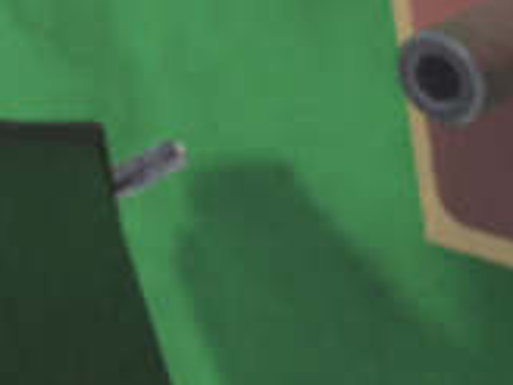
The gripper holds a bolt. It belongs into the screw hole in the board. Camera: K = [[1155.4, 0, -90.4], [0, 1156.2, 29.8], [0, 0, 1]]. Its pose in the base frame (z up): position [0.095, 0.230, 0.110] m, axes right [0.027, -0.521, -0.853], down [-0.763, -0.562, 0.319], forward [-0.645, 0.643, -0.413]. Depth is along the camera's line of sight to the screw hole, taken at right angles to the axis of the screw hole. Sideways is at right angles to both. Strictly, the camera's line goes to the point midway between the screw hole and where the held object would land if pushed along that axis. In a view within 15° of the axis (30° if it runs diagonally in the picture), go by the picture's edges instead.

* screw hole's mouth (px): (434, 80)
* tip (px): (175, 153)
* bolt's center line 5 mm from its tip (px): (136, 172)
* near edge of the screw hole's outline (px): (453, 71)
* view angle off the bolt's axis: 52°
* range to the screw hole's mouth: 9.2 cm
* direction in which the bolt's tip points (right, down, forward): [0.82, -0.31, 0.48]
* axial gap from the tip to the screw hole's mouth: 3.2 mm
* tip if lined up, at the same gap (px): (404, 95)
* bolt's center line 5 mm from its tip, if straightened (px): (134, 172)
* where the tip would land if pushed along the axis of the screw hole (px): (200, 141)

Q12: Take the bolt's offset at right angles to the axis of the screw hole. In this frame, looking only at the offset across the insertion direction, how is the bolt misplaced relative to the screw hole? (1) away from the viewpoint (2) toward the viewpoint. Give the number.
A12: 1

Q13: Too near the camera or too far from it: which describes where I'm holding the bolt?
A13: Too far from it.

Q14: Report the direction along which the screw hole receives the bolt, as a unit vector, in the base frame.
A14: [0.00, 0.00, -1.00]

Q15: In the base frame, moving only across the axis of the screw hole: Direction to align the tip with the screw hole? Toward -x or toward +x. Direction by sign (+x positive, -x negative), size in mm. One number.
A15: +22.9

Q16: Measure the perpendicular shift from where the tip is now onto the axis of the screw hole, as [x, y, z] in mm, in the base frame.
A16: [22.9, -18.7, 0.0]

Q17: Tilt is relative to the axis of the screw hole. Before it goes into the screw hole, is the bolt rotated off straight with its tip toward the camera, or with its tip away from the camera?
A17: It's rotated with its tip away from the camera.

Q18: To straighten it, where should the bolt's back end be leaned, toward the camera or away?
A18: It should be leaned away from the camera.
